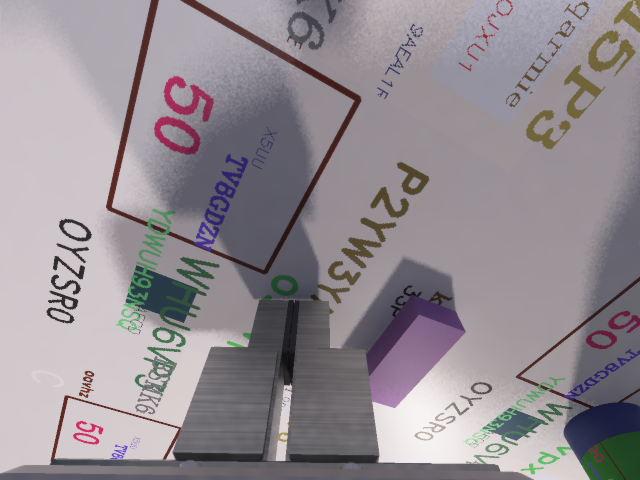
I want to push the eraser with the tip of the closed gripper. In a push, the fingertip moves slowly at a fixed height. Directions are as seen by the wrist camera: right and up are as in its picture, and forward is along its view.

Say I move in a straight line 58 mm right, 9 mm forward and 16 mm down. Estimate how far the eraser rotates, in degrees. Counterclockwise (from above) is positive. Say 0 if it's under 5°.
-57
